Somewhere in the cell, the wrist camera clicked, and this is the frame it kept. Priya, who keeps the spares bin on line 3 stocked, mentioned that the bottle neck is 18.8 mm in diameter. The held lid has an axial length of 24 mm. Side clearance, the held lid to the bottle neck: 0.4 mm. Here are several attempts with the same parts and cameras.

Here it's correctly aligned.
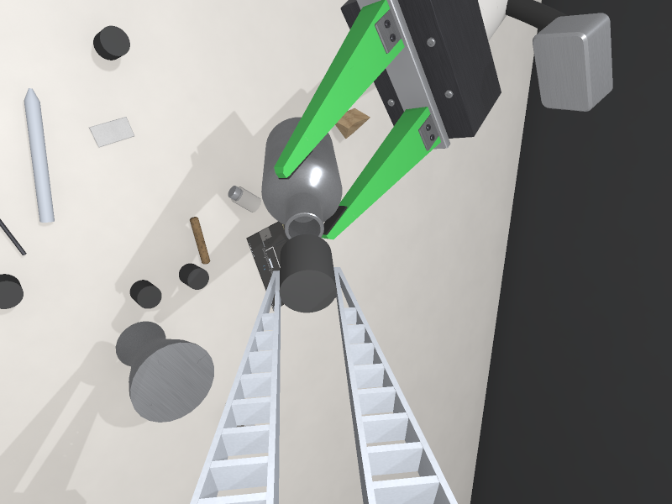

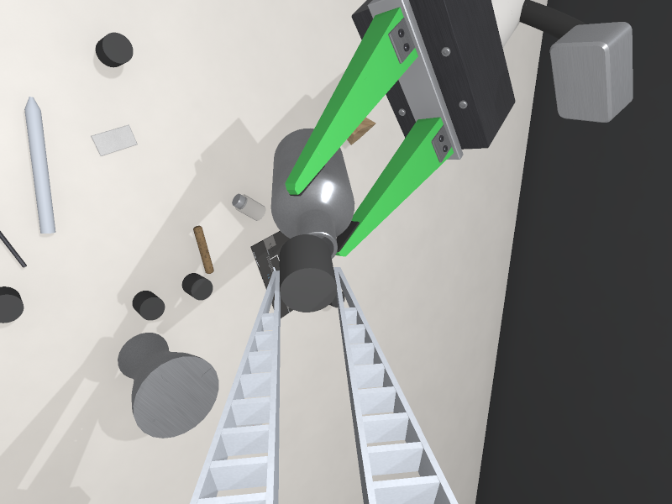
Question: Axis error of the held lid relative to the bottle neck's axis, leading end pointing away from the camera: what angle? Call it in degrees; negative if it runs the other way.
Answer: +2.0

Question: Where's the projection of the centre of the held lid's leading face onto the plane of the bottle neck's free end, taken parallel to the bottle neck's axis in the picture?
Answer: (304, 246)

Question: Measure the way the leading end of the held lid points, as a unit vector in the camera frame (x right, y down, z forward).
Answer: [-0.12, -0.56, 0.82]

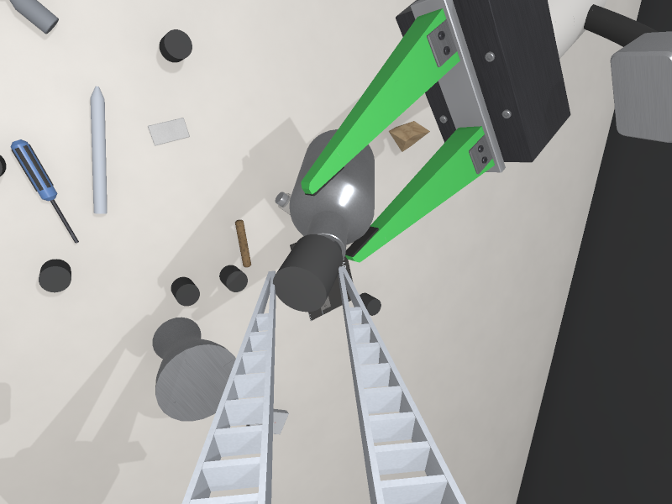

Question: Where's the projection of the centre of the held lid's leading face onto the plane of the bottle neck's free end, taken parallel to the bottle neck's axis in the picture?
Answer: (319, 251)

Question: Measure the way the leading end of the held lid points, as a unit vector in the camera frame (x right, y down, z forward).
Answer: [0.28, -0.55, 0.79]

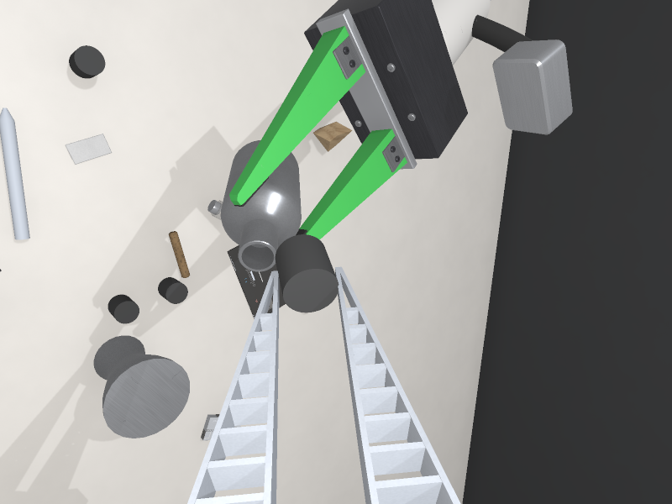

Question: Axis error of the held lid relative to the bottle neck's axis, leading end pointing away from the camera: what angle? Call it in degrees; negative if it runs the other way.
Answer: +1.0

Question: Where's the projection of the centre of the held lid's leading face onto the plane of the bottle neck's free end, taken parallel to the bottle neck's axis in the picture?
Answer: (299, 234)

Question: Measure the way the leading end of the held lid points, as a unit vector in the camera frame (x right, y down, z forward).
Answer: [-0.24, -0.57, 0.79]

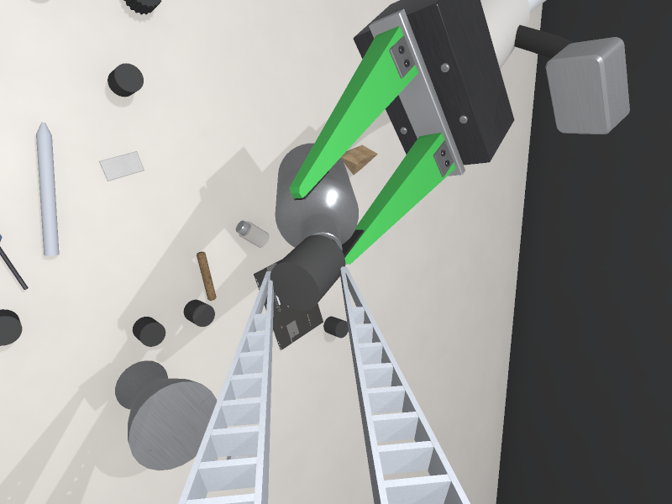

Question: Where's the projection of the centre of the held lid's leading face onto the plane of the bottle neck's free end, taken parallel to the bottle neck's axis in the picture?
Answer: (321, 250)

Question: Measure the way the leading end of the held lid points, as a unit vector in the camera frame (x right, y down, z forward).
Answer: [0.44, -0.47, 0.77]

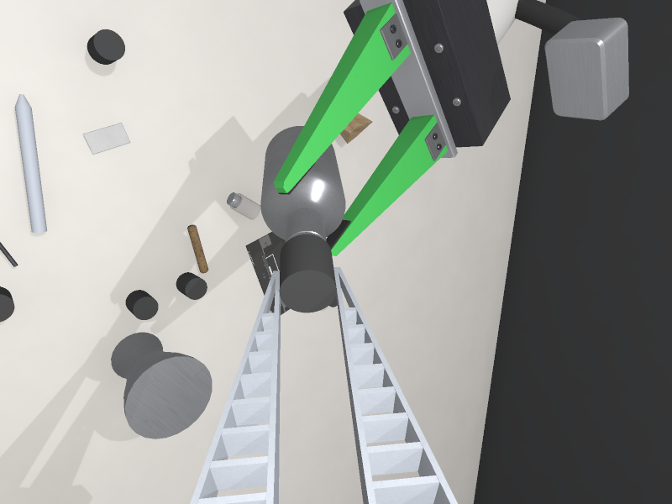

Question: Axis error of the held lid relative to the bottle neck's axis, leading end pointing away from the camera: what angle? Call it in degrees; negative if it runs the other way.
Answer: 0.0

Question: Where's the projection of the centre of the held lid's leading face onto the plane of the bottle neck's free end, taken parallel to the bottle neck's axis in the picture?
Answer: (305, 248)

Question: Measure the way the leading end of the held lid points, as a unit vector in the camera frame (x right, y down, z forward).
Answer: [-0.09, -0.59, 0.80]
